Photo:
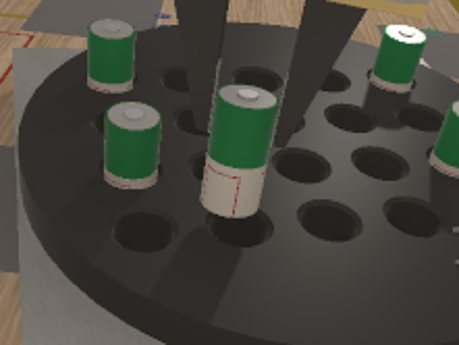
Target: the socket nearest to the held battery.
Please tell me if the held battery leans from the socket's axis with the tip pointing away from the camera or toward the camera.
toward
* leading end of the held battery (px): (229, 202)
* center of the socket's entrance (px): (239, 224)
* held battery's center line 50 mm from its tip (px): (247, 96)
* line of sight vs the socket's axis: 51 degrees
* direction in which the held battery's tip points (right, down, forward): [-0.13, 0.81, 0.57]
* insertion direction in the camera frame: [-0.11, 0.73, 0.67]
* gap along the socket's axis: 10.8 mm
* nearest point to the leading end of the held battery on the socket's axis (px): (243, 205)
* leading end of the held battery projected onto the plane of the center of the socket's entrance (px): (225, 221)
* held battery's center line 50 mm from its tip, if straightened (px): (246, 103)
